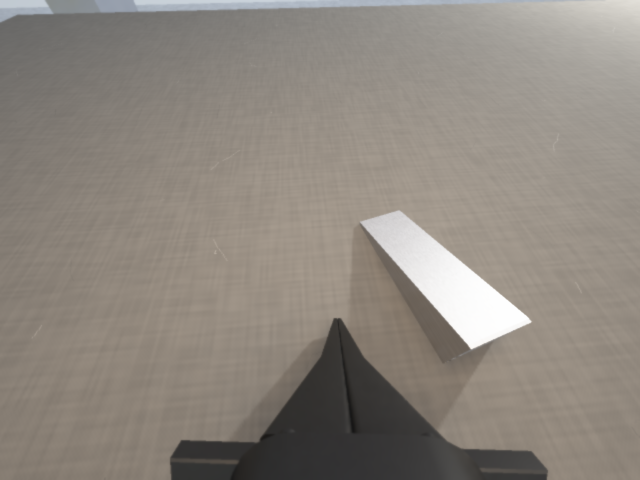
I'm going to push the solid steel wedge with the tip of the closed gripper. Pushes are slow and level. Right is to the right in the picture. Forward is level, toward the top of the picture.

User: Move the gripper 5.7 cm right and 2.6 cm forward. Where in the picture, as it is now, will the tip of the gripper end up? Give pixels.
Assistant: (421, 285)

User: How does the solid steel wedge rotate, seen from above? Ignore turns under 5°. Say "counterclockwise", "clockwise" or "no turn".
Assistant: clockwise

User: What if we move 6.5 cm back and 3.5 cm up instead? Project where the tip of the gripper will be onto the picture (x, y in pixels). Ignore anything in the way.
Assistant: (349, 475)
